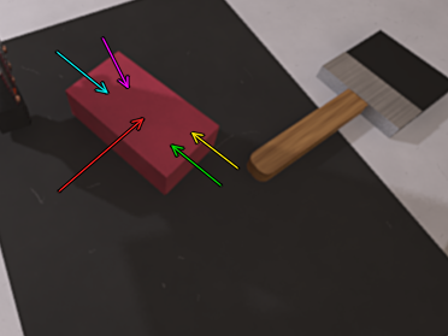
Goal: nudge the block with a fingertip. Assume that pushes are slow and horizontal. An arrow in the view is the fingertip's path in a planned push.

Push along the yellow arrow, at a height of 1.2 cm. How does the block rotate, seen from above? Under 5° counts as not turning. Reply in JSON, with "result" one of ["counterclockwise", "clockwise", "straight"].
{"result": "counterclockwise"}
